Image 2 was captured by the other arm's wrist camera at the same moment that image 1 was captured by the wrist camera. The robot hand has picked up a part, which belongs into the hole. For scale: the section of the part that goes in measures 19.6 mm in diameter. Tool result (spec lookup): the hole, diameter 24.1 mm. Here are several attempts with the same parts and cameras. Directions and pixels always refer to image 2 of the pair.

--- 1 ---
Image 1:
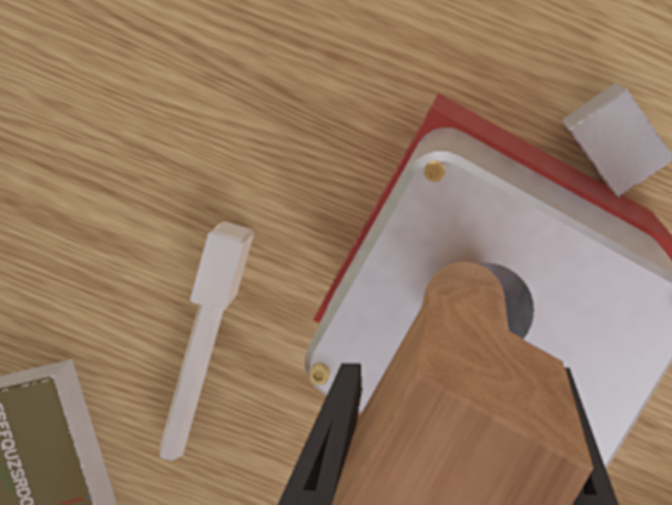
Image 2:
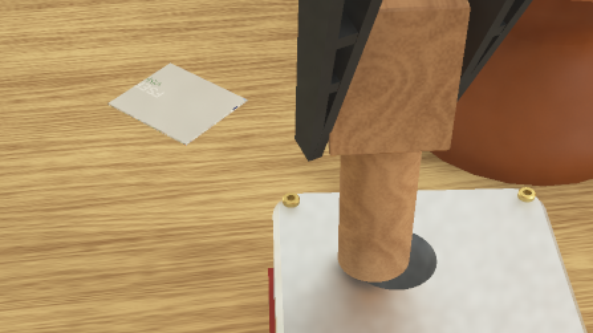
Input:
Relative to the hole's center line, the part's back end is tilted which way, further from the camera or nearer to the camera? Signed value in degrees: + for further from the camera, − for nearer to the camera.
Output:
+3

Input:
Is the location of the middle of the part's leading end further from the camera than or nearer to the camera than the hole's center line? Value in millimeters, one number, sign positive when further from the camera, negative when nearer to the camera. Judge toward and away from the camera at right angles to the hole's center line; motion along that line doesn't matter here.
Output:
-1
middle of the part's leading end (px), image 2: [373, 257]

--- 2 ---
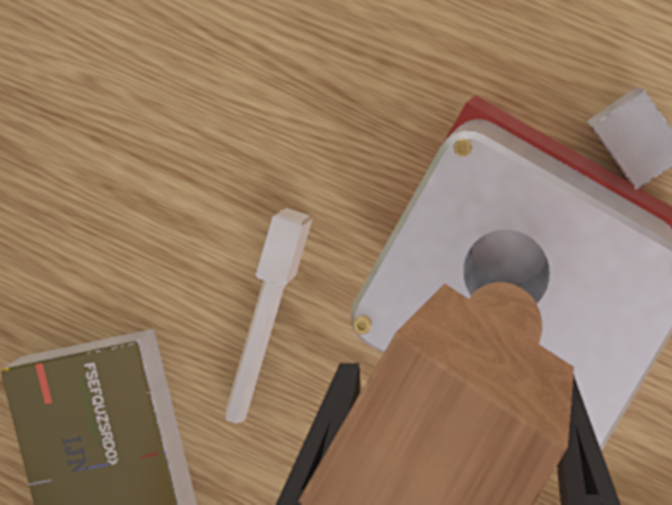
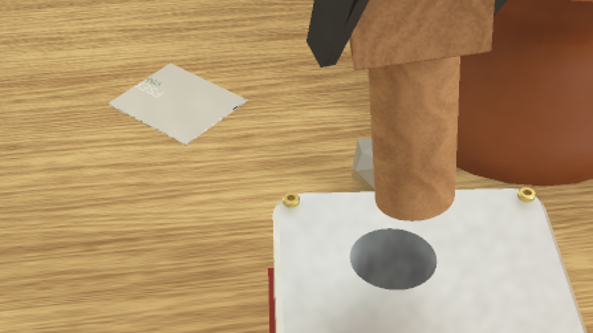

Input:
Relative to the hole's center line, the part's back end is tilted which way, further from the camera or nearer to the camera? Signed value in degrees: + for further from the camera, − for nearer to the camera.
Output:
+2

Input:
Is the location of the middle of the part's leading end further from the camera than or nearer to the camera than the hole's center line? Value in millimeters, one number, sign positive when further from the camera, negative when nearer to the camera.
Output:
-3
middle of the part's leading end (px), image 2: [414, 195]
